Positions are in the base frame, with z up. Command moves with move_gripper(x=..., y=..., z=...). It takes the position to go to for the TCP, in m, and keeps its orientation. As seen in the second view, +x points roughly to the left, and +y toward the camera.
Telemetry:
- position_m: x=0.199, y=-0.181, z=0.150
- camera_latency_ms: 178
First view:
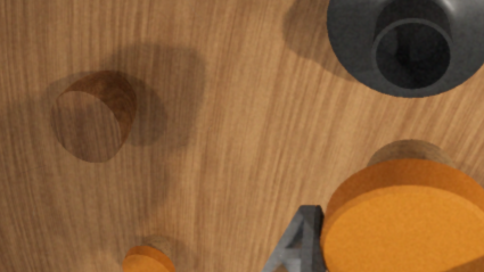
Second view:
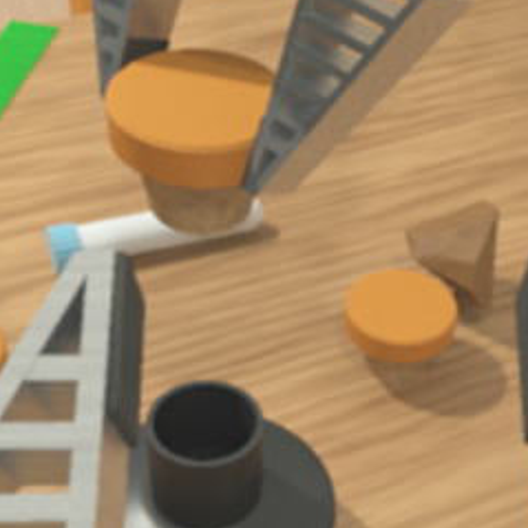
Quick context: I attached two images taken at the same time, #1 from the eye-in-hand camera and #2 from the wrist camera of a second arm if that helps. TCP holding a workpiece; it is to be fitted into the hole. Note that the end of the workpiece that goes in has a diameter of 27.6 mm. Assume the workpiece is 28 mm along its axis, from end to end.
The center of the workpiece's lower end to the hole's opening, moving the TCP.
move_gripper(x=0.200, y=-0.182, z=0.076)
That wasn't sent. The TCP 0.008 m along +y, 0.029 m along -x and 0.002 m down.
move_gripper(x=0.170, y=-0.173, z=0.148)
